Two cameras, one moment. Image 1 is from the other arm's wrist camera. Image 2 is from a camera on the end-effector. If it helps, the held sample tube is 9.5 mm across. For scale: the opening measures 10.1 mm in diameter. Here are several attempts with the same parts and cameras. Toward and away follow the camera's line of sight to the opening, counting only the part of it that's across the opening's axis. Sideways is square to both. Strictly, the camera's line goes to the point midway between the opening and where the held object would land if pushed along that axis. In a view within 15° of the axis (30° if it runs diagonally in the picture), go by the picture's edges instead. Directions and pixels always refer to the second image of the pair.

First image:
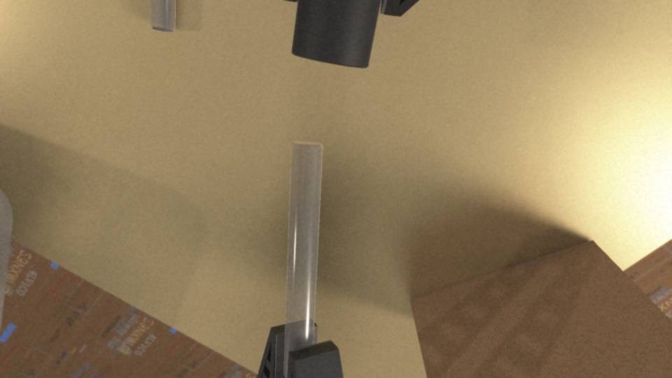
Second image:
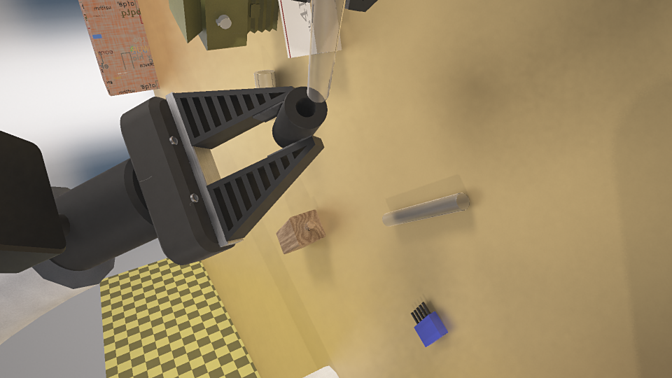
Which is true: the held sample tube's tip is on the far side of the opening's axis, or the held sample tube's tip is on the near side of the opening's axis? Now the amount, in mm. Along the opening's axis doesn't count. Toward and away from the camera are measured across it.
near side, 3 mm
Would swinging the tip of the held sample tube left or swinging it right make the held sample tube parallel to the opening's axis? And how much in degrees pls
left, 11°

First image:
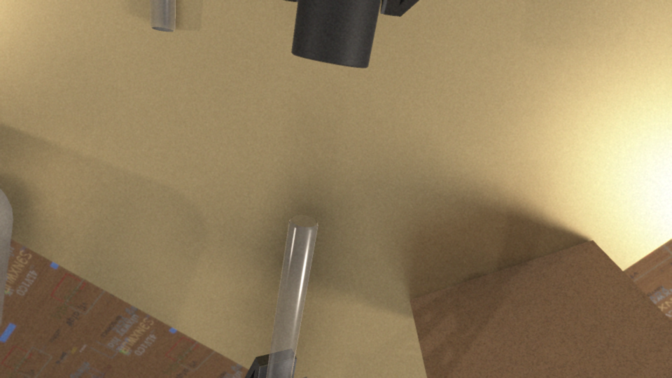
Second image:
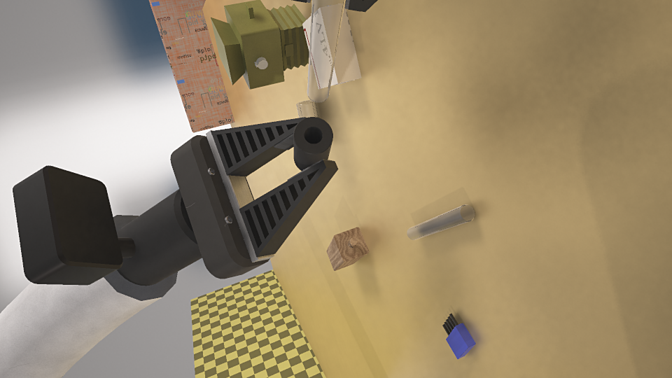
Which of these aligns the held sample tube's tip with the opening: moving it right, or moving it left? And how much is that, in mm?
0 mm
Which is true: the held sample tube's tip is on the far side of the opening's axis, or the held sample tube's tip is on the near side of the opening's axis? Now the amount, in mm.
0 mm
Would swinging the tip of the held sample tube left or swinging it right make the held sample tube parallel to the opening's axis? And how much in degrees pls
0°
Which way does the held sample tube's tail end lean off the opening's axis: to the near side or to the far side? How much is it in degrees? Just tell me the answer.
0°

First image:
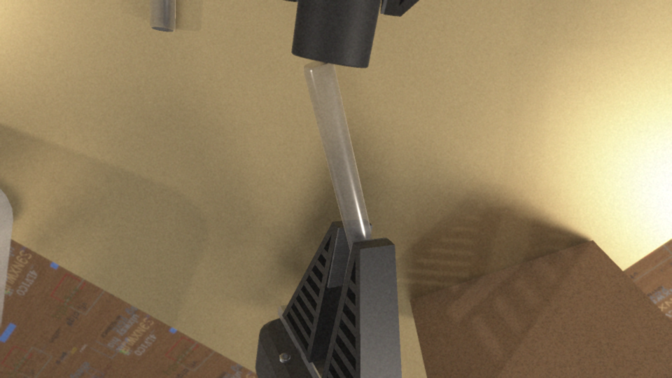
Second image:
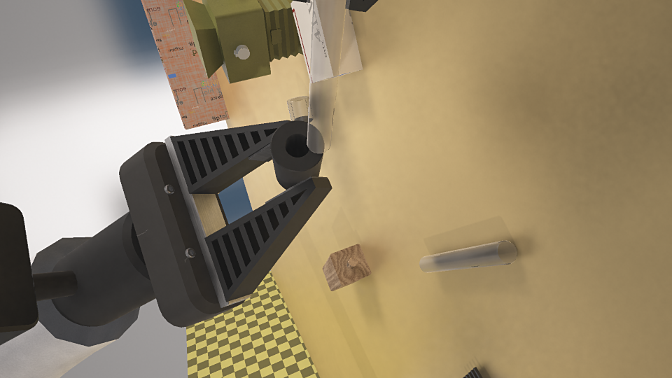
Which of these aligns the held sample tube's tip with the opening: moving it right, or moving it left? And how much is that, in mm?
left, 9 mm
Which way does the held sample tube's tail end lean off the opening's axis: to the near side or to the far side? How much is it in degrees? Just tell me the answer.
far side, 24°

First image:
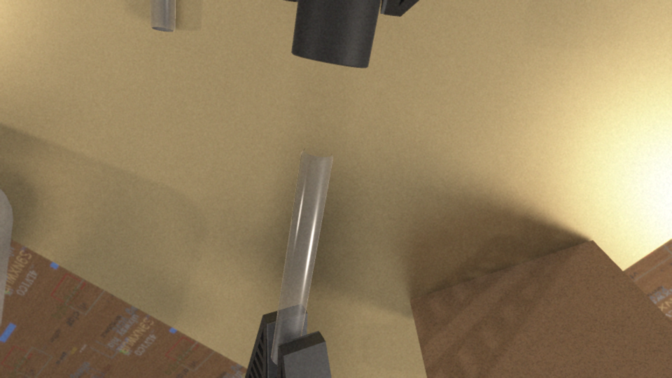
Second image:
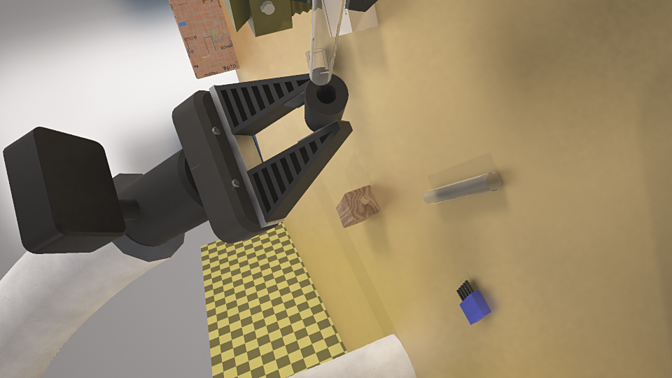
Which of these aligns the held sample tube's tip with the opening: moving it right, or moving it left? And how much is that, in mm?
right, 4 mm
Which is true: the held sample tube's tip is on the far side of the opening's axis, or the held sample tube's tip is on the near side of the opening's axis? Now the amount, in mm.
near side, 1 mm
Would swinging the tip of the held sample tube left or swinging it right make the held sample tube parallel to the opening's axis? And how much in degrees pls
0°
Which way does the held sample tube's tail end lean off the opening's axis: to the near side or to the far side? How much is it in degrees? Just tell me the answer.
0°
